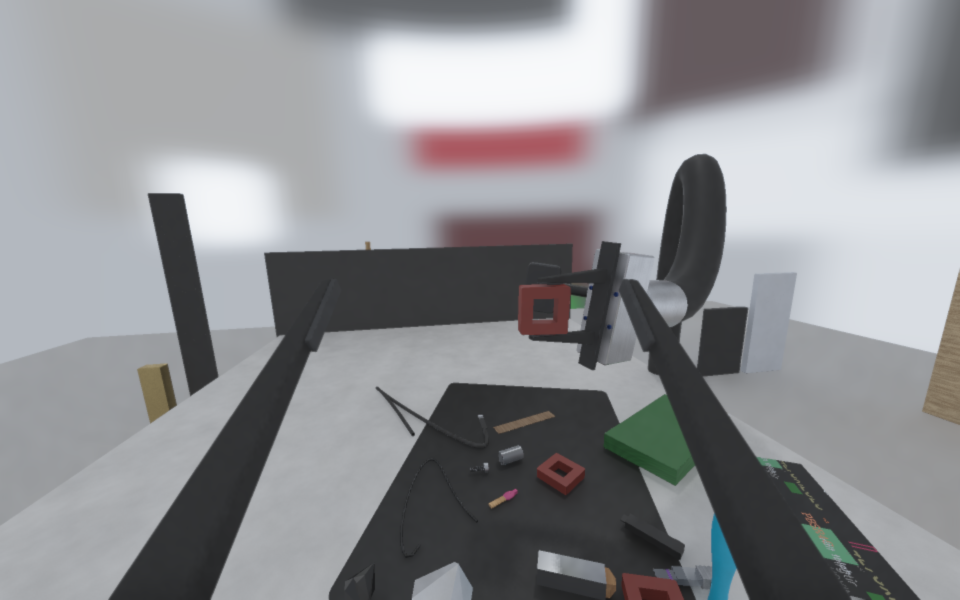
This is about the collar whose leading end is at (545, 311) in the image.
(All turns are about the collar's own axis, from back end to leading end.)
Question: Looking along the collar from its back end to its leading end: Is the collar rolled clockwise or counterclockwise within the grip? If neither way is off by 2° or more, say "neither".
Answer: Clockwise
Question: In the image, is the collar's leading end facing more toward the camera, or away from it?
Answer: Toward
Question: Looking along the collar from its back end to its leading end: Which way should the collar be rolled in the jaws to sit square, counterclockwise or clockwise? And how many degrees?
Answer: Counterclockwise, 7°
